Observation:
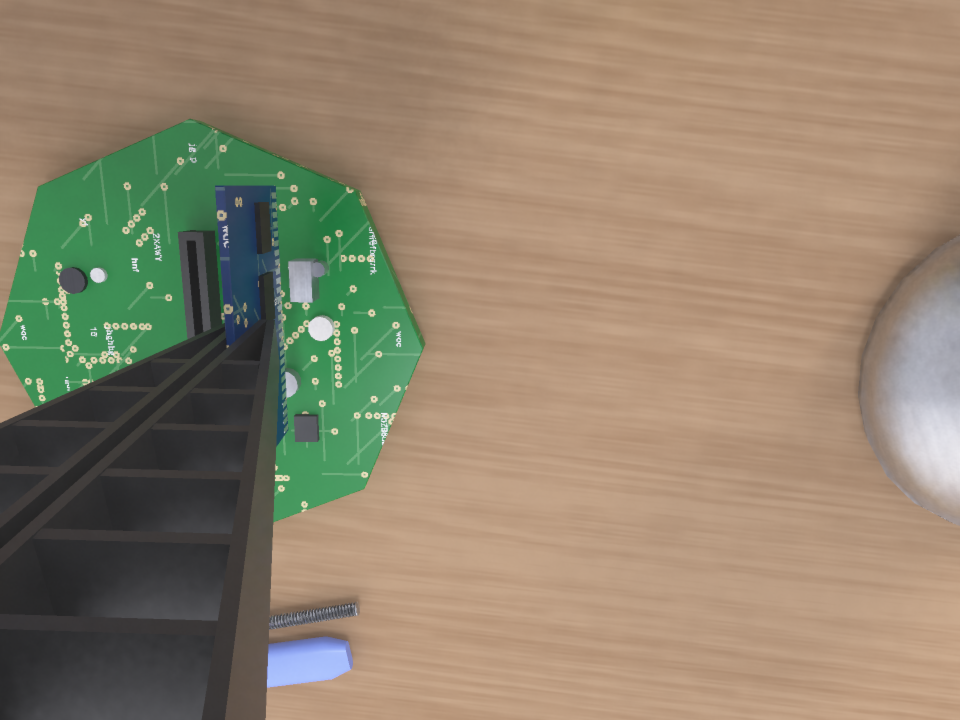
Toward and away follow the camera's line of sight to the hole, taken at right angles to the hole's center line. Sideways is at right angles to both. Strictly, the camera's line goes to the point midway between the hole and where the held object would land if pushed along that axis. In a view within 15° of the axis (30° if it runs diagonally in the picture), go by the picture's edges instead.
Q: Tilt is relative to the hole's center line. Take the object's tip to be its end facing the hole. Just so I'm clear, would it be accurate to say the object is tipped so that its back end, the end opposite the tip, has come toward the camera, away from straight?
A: Yes
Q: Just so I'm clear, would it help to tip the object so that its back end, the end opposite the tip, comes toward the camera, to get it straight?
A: No
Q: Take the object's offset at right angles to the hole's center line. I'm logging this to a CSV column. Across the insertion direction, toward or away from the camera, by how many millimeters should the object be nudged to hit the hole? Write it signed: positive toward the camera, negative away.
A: -26.6
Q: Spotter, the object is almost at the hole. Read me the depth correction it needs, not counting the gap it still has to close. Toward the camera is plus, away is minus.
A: -26.6 mm
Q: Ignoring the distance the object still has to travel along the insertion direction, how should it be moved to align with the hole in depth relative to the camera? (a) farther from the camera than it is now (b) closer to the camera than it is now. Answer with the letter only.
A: a
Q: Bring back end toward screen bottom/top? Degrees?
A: Toward screen top, 2°
